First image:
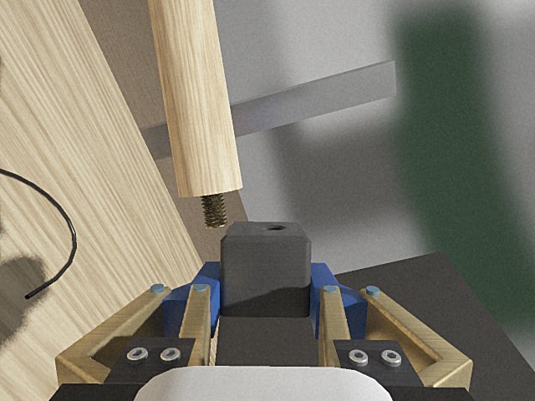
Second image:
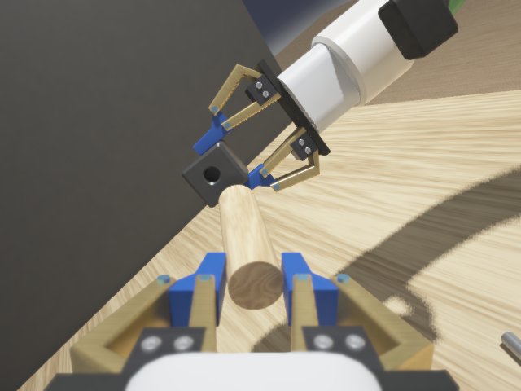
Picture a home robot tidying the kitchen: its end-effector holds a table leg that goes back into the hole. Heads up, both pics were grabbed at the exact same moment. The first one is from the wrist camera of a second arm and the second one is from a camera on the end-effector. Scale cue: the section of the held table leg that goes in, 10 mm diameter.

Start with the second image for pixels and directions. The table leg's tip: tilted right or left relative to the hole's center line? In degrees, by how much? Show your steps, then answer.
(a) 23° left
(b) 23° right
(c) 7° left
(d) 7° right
Tip at (235, 196)
50 mm back along its center line: (242, 223)
If it were straight, that would be at (231, 216)
The difference has a component of 10.4 px right
At about 1.68 px/mm, that's 10.4 / 1.68 = 6.2 mm
Its back end leans asin(6.2 / 50) = 7° that way, so its tip points left
Final answer: c

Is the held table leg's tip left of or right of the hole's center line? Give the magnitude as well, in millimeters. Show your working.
Tip at (235, 196), hole at (211, 175)
Gap along the axis ≈ 1.2 mm
Pushed straight in, it lands at (236, 195)
Its miss has a component of 23.8 px right
Scale that way ≈ 1.36 px/mm
Offset = 23.8 / 1.36 = 17.5 mm
Final answer: 17.5 mm right

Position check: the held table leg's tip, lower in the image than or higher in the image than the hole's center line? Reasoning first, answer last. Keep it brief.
Tip at (235, 196), hole at (211, 175)
Gap along the axis ≈ 1.2 mm
Pushed straight in, it lands at (236, 195)
Its miss has a component of 20.4 px down in the image
Scale that way ≈ 1.33 px/mm
Offset = 20.4 / 1.33 = 15.3 mm
Final answer: Lower

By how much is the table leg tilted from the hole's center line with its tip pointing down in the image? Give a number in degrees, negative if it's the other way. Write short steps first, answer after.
Tip at (235, 196)
50 mm back along its center line: (242, 223)
If it were straight, that would be at (231, 216)
The difference has a component of 7.3 px down in the image
At about 1.6 px/mm, that's 7.3 / 1.6 = 4.6 mm
Its back end leans asin(4.6 / 50) = 5° that way, so its tip points up in the image
Final answer: -5

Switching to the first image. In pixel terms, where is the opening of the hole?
(270, 227)

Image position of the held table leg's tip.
(216, 225)

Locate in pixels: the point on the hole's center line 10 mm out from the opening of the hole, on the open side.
(271, 204)

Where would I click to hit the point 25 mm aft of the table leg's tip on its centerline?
(207, 167)

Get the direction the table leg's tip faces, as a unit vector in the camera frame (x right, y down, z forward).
[0.14, 0.98, 0.14]

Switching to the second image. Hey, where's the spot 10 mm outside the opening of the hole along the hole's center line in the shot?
(209, 178)

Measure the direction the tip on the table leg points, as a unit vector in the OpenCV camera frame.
[-0.15, -0.33, 0.93]

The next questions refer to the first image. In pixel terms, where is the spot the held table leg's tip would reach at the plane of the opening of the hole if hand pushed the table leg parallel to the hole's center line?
(216, 228)

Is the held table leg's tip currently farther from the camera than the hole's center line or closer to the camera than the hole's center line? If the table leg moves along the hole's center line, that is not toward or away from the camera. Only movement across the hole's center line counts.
Closer

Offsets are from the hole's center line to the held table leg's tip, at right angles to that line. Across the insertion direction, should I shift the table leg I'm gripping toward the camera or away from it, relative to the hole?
I should shift it away from the camera.

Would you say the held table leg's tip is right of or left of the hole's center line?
Left

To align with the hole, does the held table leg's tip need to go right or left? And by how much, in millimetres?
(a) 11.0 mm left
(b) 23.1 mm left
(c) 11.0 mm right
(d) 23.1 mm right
d
